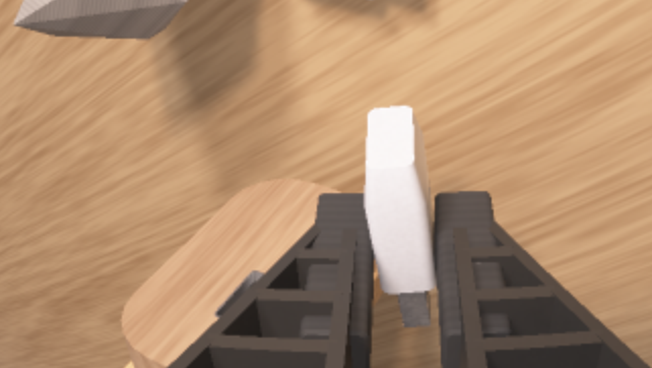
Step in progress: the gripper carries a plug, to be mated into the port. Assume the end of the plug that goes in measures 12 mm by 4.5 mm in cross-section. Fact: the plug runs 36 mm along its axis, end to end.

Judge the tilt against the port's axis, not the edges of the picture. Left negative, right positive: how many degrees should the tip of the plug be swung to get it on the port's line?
-7°
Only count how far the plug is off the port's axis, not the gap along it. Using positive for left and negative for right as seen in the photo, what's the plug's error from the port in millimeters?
-28.1 mm
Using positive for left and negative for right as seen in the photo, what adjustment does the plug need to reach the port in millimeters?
+28.1 mm
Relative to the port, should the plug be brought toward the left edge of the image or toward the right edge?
It should be brought toward the left edge.
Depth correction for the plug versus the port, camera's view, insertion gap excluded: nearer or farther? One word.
farther
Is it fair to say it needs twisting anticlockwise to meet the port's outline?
No
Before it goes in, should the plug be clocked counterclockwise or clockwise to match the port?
clockwise
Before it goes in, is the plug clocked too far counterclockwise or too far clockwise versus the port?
counterclockwise
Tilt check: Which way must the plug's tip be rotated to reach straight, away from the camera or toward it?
The tip must be rotated 4° toward the camera.
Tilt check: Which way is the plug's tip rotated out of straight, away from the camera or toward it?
The tip is rotated 4° away from the camera.
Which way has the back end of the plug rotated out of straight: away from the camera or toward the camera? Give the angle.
Toward the camera, 4°
